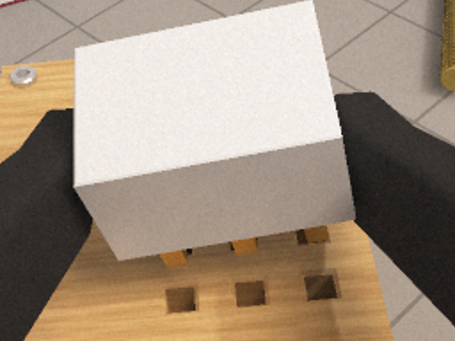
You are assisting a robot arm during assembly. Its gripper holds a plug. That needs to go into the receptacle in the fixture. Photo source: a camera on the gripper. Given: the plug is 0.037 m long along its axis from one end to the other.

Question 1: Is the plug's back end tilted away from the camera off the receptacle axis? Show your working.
Lower end at [242, 213]
30 mm back along its center line: [206, 114]
If it were straight, that would be at [232, 82]
The difference has a component of 26.0 px towards the camera
At about 4.48 px/mm, that's 26.0 / 4.48 = 5.8 mm
Its back end leans asin(5.8 / 30) = 11° that way, so its lower end points away from the camera
Final answer: no

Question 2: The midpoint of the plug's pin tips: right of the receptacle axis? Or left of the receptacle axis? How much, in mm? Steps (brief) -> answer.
Lower end at [242, 213], receptacle at [246, 262]
Gap along the axis ≈ 9.1 mm
Pushed straight in, it lands at [244, 246]
Its miss has a component of 0.6 px left
Scale that way ≈ 5.67 px/mm
Offset = 0.6 / 5.67 = 0.1 mm
Final answer: left, 0.1 mm

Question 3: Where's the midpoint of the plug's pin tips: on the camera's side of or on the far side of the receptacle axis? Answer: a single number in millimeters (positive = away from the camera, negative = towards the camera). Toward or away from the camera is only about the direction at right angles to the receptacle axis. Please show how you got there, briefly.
Lower end at [242, 213], receptacle at [246, 262]
Gap along the axis ≈ 9.1 mm
Pushed straight in, it lands at [244, 246]
Its miss has a component of 15.9 px away from the camera
Scale that way ≈ 4.53 px/mm
Offset = 15.9 / 4.53 = 3.5 mm
Final answer: 3.5

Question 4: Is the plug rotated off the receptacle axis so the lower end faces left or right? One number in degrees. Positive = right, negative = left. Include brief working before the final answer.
Lower end at [242, 213]
30 mm back along its center line: [206, 114]
If it were straight, that would be at [232, 82]
The difference has a component of 27.4 px left
At about 6.67 px/mm, that's 27.4 / 6.67 = 4.1 mm
Its back end leans asin(4.1 / 30) = 8° that way, so its lower end points right
Final answer: 8

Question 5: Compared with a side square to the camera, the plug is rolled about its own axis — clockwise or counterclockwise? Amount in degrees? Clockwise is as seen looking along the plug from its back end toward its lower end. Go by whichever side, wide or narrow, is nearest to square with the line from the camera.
clockwise, 11°

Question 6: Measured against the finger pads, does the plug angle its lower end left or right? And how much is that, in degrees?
right, 11°

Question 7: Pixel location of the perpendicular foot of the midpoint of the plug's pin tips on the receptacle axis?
[244, 229]
